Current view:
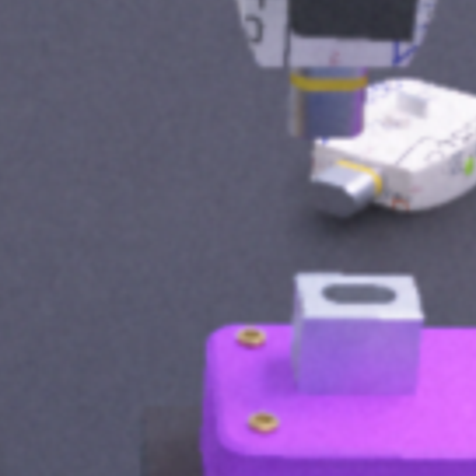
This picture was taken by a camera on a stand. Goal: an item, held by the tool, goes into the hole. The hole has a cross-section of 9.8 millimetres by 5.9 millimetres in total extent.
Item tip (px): [326, 131]

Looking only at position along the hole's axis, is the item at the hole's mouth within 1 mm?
No
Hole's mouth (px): [359, 294]
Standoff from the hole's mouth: 23 mm

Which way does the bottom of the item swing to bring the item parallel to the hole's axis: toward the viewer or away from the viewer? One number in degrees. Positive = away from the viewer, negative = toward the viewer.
0

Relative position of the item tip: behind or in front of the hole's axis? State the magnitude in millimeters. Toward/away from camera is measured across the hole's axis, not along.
3 mm in front

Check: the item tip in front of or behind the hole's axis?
In front
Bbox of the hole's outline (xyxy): [320, 283, 397, 305]
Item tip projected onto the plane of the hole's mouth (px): [314, 303]
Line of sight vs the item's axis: 66°
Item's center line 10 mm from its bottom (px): [330, 56]

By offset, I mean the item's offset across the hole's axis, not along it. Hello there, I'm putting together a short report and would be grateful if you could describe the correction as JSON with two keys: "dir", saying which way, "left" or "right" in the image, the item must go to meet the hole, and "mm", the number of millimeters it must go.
{"dir": "right", "mm": 6}

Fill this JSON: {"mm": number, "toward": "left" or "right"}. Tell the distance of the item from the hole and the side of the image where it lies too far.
{"mm": 6, "toward": "left"}
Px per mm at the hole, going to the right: 8.0
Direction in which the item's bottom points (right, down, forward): [-0.05, 0.93, 0.36]

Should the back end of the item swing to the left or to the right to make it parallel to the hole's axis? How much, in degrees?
1° right
